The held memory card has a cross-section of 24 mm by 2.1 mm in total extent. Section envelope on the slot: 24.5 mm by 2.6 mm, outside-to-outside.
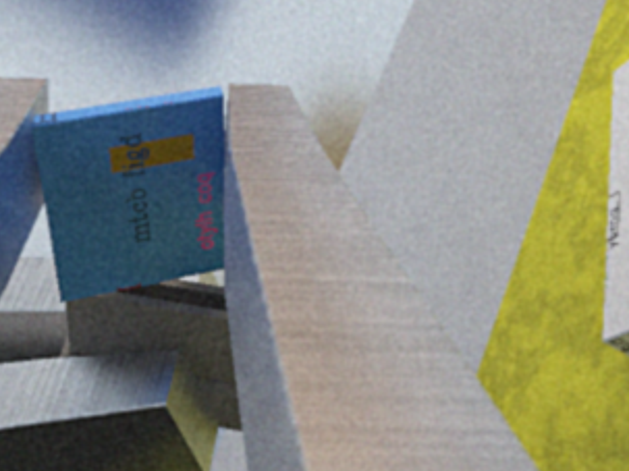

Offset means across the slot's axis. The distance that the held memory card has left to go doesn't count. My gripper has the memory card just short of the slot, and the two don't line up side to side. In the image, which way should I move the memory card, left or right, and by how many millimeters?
Right, 1.9 mm
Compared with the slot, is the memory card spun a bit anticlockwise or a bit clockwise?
anticlockwise
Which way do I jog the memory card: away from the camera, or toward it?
toward
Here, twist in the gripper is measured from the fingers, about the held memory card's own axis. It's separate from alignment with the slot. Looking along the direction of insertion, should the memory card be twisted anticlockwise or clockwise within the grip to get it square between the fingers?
clockwise
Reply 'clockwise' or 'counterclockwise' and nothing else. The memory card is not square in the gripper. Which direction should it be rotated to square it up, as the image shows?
clockwise
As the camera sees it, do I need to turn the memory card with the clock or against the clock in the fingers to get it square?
with
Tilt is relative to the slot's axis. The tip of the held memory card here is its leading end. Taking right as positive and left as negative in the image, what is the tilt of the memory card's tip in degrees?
2°
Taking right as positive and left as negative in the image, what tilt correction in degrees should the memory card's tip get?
-2°
